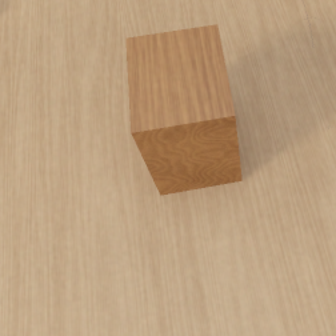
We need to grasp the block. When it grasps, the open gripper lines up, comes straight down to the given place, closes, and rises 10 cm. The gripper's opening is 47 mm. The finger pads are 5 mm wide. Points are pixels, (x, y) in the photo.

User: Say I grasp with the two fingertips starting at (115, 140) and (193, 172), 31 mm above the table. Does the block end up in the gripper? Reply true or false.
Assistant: false
